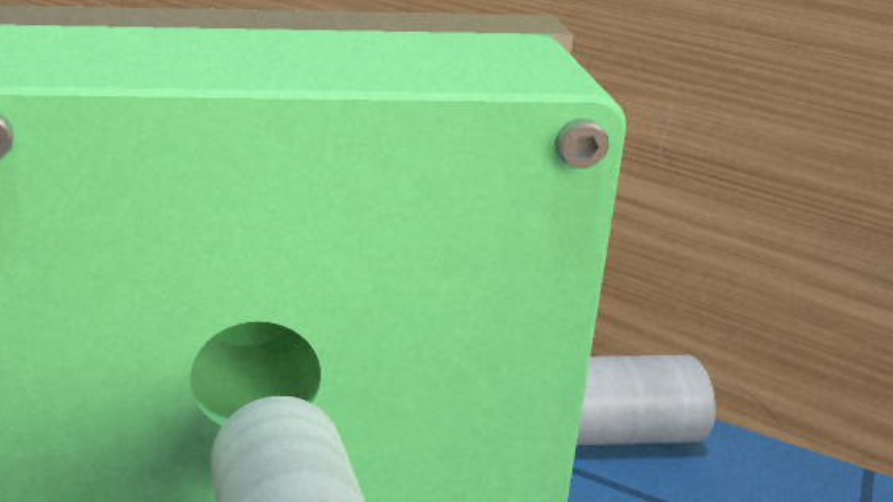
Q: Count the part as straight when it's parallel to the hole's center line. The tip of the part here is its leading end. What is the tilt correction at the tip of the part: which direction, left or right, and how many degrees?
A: Right, 4°
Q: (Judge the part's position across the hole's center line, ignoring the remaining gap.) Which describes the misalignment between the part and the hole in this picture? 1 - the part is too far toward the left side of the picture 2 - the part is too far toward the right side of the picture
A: 2
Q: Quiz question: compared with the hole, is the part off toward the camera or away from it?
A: Away from it
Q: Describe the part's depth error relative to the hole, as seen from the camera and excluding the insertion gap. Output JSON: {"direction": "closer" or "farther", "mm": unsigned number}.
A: {"direction": "farther", "mm": 3}
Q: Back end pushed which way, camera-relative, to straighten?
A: Away from the camera.
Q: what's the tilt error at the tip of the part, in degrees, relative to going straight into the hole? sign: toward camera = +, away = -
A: -10°
